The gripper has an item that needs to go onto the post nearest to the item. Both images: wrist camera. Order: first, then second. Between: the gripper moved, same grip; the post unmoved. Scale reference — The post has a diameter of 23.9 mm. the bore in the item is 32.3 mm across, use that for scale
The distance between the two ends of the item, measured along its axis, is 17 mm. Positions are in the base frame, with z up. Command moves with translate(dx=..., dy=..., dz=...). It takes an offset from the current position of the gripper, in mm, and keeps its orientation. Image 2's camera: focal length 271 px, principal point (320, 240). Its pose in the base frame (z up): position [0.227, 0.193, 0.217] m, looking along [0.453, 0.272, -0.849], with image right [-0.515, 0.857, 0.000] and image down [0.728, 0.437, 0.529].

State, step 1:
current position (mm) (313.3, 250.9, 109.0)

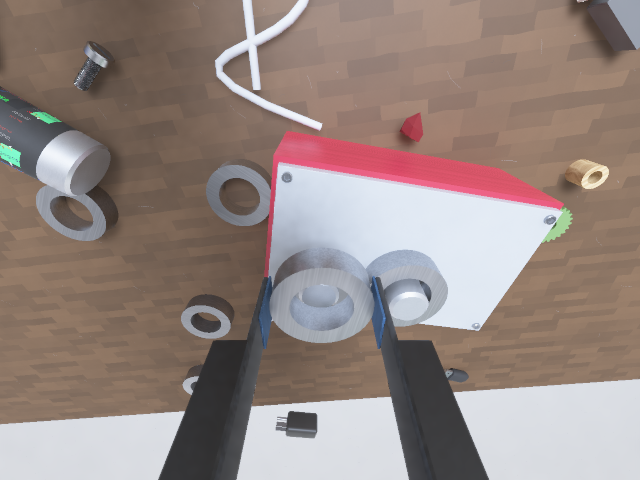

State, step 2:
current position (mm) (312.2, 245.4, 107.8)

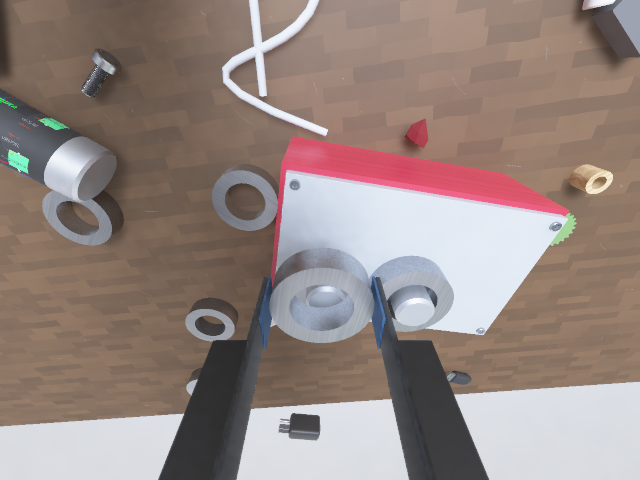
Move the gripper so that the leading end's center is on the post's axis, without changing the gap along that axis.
translate(dx=11.9, dy=10.2, dz=0.0)

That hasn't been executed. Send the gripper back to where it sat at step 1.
translate(dx=1.1, dy=5.5, dz=1.2)
